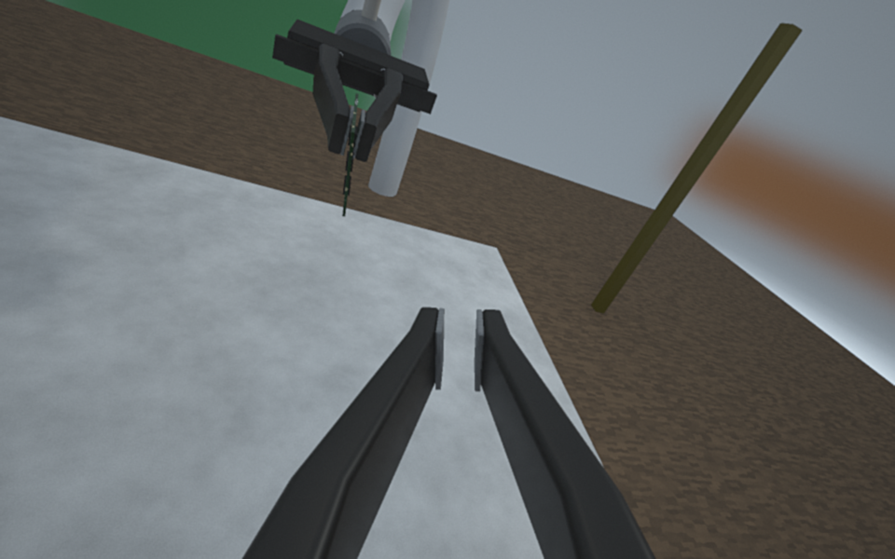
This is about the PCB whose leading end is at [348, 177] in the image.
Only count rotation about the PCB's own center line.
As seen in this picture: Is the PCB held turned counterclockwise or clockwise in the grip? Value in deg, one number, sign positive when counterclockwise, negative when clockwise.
8
